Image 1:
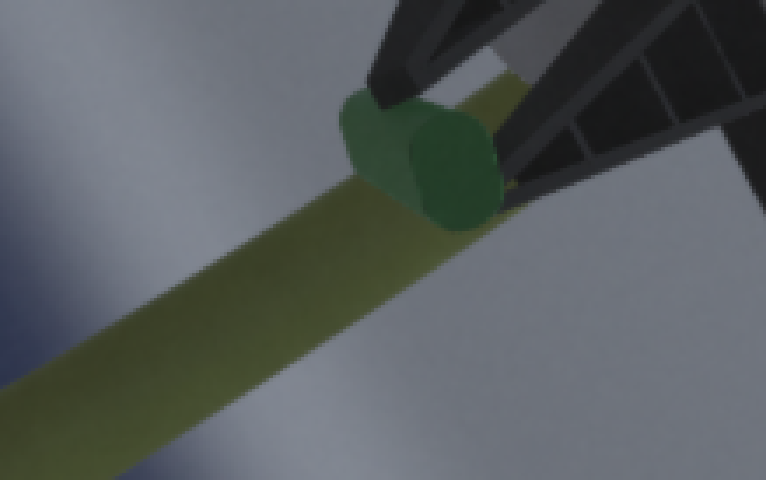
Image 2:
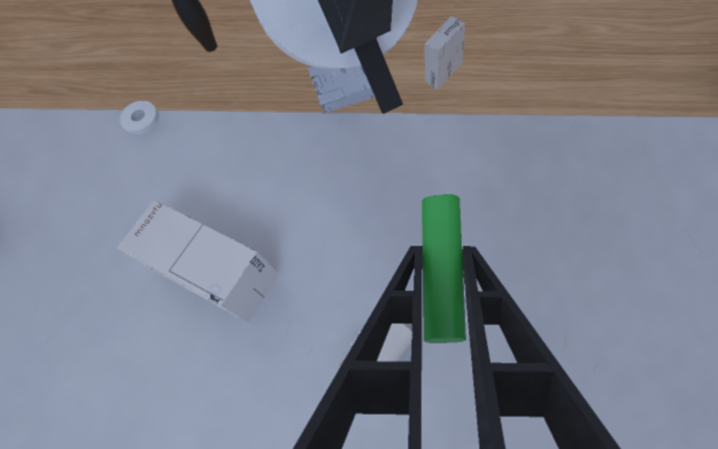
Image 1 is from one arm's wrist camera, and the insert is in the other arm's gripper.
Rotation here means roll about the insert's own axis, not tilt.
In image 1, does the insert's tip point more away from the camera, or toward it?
toward
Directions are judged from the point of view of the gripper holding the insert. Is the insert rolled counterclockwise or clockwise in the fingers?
counterclockwise
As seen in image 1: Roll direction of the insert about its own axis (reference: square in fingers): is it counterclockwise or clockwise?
clockwise
